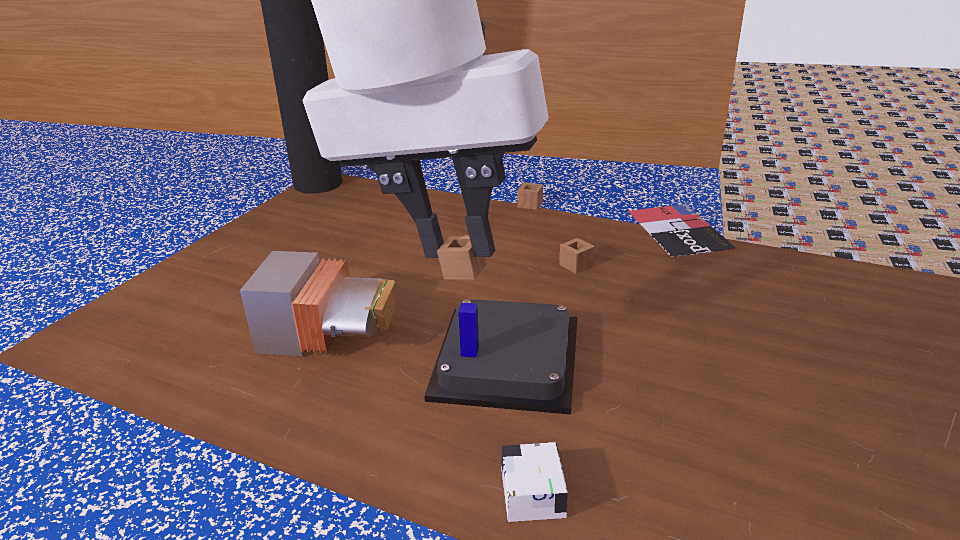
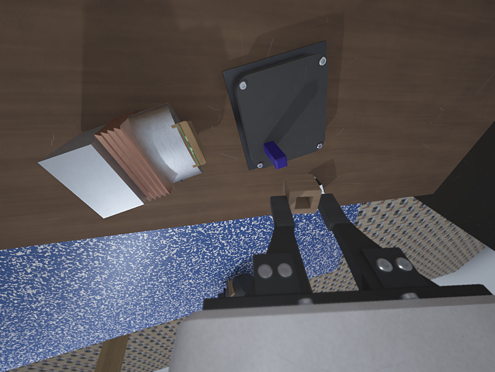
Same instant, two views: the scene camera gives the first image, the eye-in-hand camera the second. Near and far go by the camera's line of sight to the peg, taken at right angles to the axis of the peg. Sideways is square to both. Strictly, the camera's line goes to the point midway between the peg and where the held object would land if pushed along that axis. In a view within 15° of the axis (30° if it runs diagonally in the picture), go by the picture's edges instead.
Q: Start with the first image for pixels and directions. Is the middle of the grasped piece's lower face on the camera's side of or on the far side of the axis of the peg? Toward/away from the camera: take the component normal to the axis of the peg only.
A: Camera's side
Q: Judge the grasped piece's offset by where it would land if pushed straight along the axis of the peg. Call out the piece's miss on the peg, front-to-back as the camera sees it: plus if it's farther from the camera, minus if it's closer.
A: -3.7 mm
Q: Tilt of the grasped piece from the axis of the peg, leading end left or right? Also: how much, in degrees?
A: Right, 10°
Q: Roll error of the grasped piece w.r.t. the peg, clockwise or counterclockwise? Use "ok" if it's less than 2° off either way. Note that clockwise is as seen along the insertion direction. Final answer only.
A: Clockwise
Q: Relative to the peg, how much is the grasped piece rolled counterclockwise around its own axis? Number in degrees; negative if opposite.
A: -11
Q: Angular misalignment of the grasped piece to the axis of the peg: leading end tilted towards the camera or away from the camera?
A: Towards
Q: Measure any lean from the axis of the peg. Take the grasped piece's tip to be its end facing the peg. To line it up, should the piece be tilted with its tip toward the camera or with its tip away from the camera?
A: Tilt it 4° with its tip away from the camera.
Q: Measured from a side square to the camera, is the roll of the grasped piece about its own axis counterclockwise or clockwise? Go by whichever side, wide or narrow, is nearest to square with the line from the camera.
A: Clockwise
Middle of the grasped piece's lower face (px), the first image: (465, 271)
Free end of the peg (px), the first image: (468, 306)
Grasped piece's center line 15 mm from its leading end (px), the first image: (459, 246)
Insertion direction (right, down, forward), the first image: [0.03, 0.86, 0.51]
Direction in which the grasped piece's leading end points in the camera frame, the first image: [0.21, 0.87, 0.44]
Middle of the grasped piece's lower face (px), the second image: (296, 185)
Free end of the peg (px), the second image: (281, 163)
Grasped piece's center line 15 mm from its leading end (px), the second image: (302, 200)
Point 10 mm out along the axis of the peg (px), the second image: (286, 170)
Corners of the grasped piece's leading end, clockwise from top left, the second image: (284, 175), (312, 173), (307, 195), (281, 196)
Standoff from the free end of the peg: 24.9 mm
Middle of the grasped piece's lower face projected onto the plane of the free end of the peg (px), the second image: (282, 167)
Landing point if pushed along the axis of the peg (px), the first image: (467, 310)
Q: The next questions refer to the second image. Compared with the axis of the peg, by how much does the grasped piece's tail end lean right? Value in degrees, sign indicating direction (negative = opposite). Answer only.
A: -9
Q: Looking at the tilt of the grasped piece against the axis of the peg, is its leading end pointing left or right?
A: Right
